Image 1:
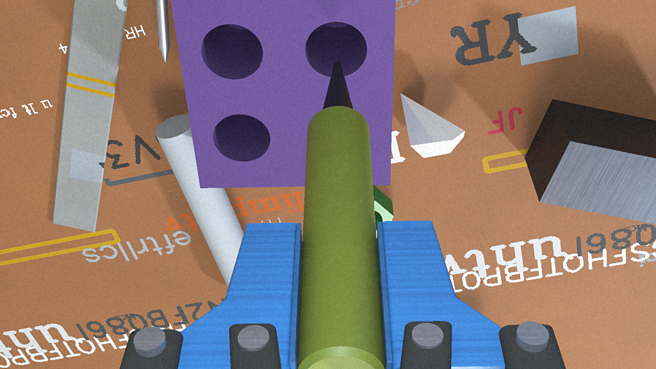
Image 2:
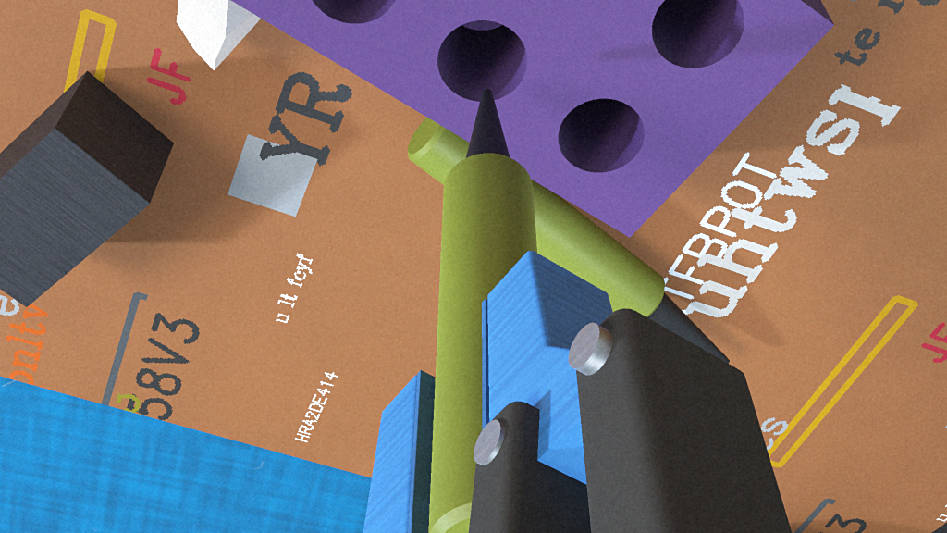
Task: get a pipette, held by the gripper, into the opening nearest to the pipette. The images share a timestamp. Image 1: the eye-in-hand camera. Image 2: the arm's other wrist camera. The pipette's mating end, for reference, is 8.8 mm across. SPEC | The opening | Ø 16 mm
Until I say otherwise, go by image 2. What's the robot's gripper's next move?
It's lined up and straight, so guide it straight in.
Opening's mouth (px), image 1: [336, 50]
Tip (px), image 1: [337, 64]
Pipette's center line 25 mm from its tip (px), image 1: [338, 119]
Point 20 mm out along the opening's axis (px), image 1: [336, 90]
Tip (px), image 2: [487, 93]
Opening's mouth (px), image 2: [482, 61]
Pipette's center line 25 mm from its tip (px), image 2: [488, 173]
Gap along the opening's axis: 0.010 m
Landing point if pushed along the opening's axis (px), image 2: [486, 66]
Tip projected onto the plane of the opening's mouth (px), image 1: [337, 46]
